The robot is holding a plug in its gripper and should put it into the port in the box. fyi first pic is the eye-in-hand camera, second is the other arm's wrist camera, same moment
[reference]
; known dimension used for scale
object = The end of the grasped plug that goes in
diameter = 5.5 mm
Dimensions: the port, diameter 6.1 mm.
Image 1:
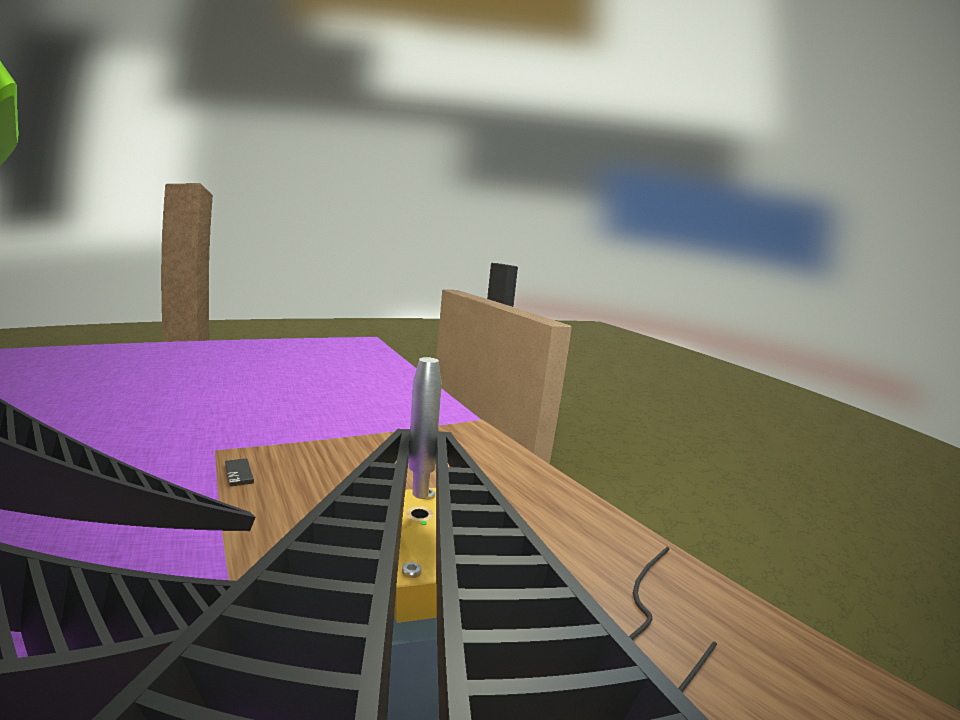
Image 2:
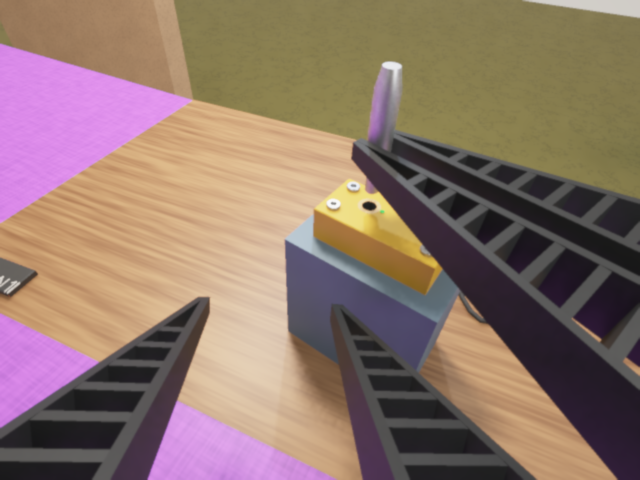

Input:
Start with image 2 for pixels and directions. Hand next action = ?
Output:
It's lined up and straight, so slide it straight in.
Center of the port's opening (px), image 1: (419, 513)
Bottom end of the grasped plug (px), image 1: (420, 495)
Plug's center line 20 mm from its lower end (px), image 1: (423, 442)
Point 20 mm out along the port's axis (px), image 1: (422, 462)
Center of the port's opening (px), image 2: (369, 206)
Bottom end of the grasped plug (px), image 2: (371, 191)
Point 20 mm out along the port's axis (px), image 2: (376, 162)
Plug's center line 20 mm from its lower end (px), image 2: (379, 145)
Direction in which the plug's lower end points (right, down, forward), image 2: [-0.04, 0.71, 0.70]
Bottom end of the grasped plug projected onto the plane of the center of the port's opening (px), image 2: (369, 206)
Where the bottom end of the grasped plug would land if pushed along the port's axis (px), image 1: (419, 513)
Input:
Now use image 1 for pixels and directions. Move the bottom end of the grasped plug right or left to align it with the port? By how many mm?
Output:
0.1 mm right
